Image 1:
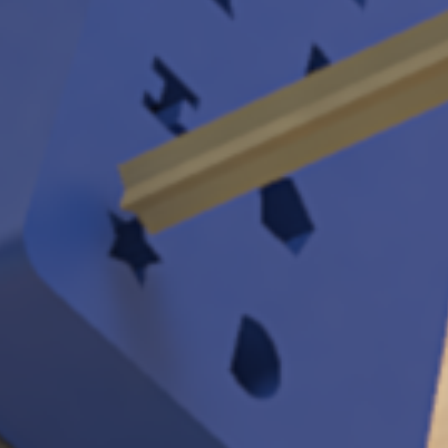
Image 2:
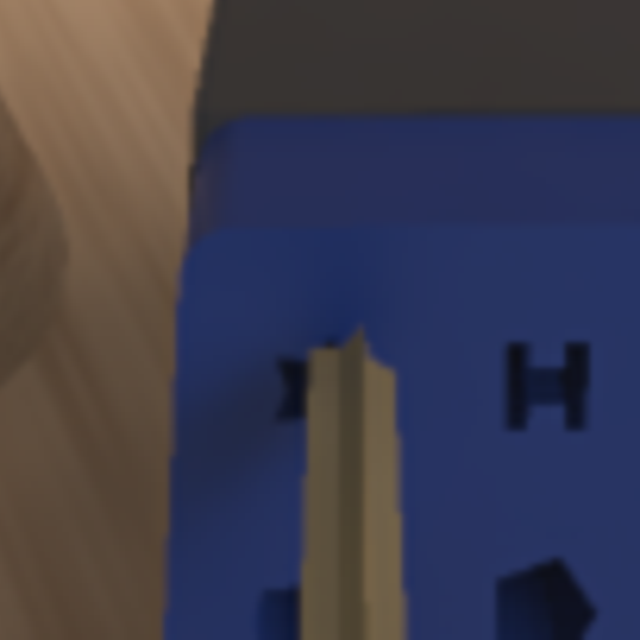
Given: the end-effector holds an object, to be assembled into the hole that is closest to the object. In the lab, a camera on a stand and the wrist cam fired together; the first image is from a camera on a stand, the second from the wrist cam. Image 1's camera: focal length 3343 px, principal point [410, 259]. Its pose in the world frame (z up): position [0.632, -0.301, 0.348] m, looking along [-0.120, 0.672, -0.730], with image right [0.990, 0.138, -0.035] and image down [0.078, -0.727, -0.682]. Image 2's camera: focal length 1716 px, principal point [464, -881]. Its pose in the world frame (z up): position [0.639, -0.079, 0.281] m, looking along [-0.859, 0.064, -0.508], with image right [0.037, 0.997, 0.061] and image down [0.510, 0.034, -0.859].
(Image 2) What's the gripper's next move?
Shift the object 3 mm left and 3 mm to the far side. Then push it straight in.
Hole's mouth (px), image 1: [132, 245]
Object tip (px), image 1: [139, 198]
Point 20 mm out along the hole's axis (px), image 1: [285, 176]
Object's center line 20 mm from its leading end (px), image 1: [293, 127]
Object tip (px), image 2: [348, 373]
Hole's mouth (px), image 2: [315, 389]
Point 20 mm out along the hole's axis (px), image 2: [310, 557]
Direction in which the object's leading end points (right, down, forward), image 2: [-0.07, 0.08, 0.99]
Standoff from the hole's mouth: 3 mm
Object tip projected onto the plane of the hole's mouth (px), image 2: [348, 353]
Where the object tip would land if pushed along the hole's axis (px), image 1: [119, 207]
